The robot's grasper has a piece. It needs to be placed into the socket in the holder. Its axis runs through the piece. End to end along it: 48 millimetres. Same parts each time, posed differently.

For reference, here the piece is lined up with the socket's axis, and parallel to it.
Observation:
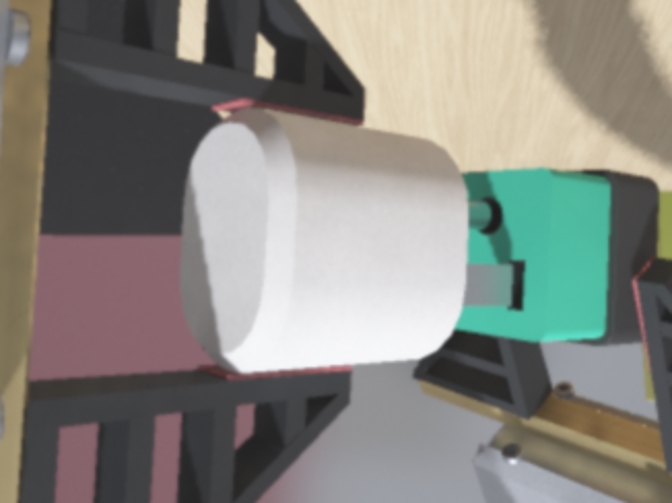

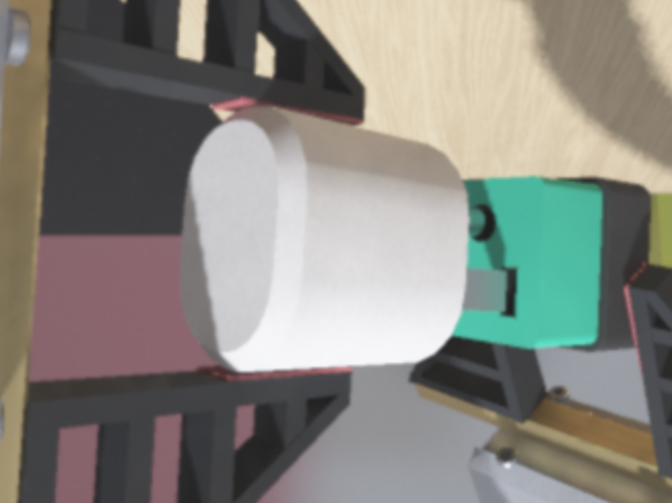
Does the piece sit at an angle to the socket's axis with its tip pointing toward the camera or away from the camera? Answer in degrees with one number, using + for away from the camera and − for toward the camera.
3
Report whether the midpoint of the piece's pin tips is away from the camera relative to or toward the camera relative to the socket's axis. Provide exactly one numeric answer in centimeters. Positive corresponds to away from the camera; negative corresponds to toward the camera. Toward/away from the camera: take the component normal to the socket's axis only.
-0.02
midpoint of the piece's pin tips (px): (472, 257)
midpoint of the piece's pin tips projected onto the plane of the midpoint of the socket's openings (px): (480, 257)
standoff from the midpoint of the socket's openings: 0.19 cm

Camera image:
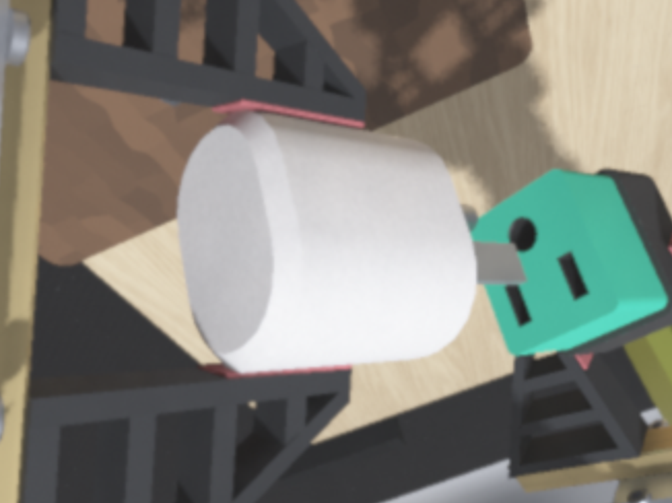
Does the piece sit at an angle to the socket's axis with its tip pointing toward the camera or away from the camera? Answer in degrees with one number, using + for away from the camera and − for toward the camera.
-1
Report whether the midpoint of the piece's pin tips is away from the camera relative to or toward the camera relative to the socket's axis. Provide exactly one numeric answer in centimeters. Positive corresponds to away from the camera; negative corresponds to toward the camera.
-0.14
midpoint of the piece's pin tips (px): (479, 250)
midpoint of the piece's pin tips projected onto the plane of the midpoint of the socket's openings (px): (540, 252)
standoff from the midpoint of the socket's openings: 1.66 cm

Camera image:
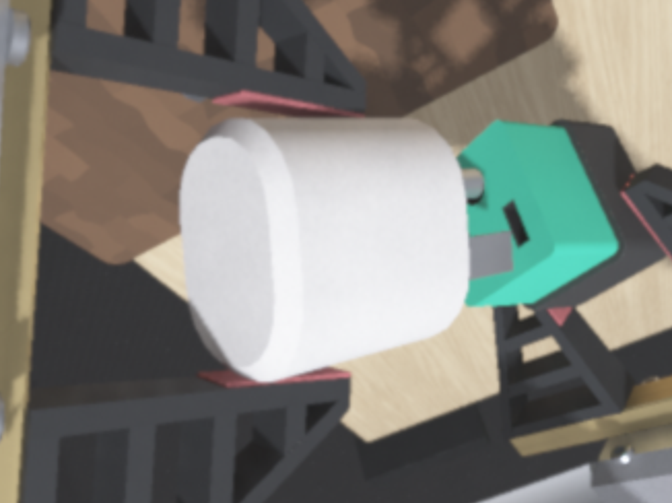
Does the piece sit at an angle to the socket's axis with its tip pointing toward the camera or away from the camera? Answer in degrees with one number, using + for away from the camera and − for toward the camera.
7
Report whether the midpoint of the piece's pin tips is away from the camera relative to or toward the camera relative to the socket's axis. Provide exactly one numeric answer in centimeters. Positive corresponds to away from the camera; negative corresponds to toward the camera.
-0.87
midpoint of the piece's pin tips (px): (476, 218)
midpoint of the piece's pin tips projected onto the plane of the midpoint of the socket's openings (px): (518, 218)
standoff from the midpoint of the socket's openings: 0.97 cm
